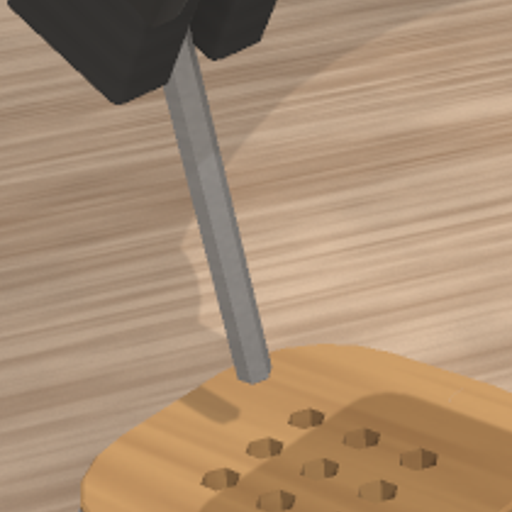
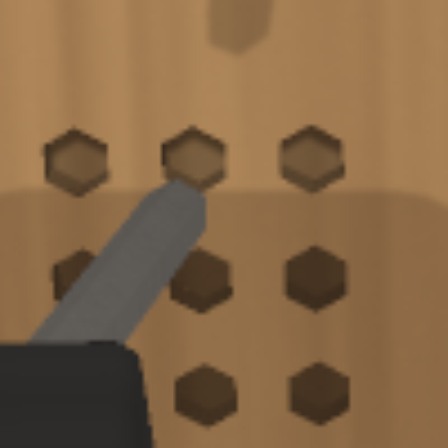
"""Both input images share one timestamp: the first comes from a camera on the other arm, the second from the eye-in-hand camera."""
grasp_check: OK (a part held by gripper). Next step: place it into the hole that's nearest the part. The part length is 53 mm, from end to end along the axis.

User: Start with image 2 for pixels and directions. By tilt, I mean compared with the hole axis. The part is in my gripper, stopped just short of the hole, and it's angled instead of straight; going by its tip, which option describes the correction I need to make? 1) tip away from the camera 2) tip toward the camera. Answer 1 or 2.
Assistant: 1
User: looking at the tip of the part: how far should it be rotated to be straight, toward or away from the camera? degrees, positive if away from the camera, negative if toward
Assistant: +3°
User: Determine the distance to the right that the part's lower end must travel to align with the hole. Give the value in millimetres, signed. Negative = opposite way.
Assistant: 0
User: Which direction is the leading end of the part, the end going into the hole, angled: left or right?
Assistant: right
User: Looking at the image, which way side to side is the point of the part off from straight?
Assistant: Right
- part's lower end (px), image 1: (255, 374)
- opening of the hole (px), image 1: (264, 448)
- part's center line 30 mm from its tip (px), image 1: (190, 113)
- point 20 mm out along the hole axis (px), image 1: (245, 273)
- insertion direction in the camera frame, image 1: [0.07, 0.89, 0.45]
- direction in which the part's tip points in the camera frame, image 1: [0.17, 0.81, 0.56]
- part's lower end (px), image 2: (178, 209)
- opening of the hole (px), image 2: (194, 161)
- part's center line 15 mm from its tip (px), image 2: (103, 308)
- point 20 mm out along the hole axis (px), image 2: (163, 280)
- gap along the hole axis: 9 mm
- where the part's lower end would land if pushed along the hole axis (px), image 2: (190, 161)
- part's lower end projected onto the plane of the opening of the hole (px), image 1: (263, 449)
